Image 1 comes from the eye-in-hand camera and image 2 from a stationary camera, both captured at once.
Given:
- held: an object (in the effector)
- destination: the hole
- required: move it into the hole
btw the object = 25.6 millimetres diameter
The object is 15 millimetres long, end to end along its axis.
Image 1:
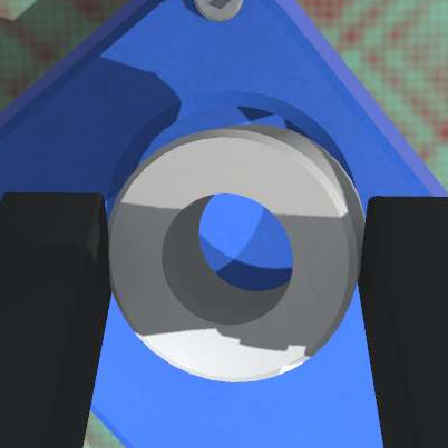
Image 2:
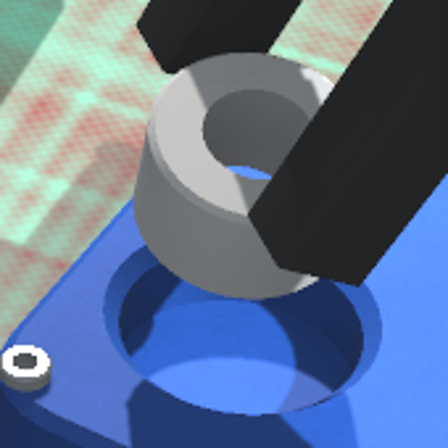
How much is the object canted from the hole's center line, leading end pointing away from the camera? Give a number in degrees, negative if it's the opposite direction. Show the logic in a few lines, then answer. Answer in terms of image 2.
If it were straight, the object would be seen about 49° from end-on
It's seen about 38° from end-on
Its back end leans 49 - 38 = 11° towards the camera, so its leading end points away from the camera
Final answer: 11

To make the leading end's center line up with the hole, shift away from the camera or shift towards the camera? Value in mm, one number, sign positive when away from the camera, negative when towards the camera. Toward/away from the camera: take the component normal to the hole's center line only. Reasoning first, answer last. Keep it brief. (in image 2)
Leading end at (240,210), hole at (242,316)
Gap along the axis ≈ 14.9 mm
Pushed straight in, it lands at (229,303)
Its miss has a component of 11.3 px away from the camera
Scale that way ≈ 5.61 px/mm
Offset = 11.3 / 5.61 = 2.0 mm
Final answer: -2.0

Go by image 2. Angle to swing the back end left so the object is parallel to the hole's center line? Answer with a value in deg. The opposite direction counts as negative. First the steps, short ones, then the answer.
Leading end at (240,210)
10 mm back along its center line: (253,158)
If it were straight, that would be at (248,145)
The difference has a component of 6.3 px right
At about 8.65 px/mm, that's 6.3 / 8.65 = 0.7 mm
Its back end leans asin(0.7 / 10) = 4° that way, so its leading end points left
Final answer: 4

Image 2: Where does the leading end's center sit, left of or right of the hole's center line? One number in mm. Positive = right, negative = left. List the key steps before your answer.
Leading end at (240,210), hole at (242,316)
Gap along the axis ≈ 14.9 mm
Pushed straight in, it lands at (229,303)
Its miss has a component of 14.4 px left
Scale that way ≈ 8.38 px/mm
Offset = 14.4 / 8.38 = 1.7 mm
Final answer: -1.7
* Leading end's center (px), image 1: (254,235)
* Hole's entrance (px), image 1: (233,218)
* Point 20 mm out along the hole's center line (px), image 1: (231,250)
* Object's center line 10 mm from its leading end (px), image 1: (236,251)
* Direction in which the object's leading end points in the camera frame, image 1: [0.17, -0.16, 0.97]
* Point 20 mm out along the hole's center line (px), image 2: (257,190)
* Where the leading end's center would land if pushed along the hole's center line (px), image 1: (252,213)

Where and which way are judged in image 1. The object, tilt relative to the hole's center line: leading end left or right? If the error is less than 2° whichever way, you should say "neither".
Right

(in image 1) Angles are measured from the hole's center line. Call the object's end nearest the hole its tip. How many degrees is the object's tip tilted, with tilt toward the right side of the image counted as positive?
12°

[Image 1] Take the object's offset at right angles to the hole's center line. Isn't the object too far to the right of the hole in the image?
Yes

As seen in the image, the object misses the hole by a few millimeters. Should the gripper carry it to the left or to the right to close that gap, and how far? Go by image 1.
To the left, 2.6 mm
